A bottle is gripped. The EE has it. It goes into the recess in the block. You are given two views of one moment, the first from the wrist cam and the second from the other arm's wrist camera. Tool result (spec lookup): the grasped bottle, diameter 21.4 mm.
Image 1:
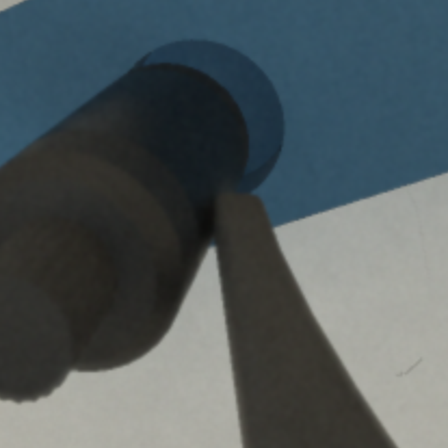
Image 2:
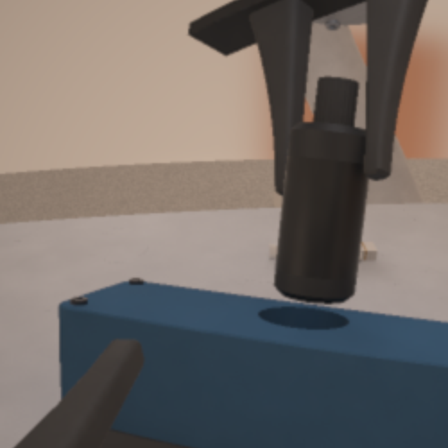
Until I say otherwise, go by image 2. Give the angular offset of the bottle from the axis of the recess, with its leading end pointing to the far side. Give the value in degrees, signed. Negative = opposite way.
0
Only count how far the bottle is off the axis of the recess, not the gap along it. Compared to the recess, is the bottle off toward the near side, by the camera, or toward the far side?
Toward the near side, 1.0 mm.
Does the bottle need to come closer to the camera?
No.
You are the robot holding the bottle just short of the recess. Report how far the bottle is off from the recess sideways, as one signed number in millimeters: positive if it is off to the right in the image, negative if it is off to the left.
+2.0 mm
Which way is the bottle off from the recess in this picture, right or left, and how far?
Right, 2.0 mm
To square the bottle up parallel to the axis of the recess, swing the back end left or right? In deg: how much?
1° left
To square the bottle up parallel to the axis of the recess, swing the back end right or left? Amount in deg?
1° left
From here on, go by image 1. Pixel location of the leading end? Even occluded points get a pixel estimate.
(171, 138)
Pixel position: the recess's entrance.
(196, 125)
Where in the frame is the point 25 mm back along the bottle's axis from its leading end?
(120, 200)
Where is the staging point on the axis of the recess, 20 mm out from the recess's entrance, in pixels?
(166, 167)
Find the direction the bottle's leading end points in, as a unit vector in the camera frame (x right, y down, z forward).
[0.31, -0.23, 0.92]
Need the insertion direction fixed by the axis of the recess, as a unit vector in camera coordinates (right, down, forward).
[0.29, -0.23, 0.93]
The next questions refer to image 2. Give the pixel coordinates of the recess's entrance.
(303, 317)
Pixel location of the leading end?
(313, 296)
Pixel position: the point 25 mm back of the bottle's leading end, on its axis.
(324, 200)
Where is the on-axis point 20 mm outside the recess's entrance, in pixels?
(310, 242)
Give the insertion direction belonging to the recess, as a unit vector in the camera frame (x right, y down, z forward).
[-0.10, 0.98, 0.18]
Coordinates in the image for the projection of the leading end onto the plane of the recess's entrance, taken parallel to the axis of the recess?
(311, 319)
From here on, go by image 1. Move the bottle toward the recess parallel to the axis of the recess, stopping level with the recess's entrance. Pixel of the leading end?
(180, 126)
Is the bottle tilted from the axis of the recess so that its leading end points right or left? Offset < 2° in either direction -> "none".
none
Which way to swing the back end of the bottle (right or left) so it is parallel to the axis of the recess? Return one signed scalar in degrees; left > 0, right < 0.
-1
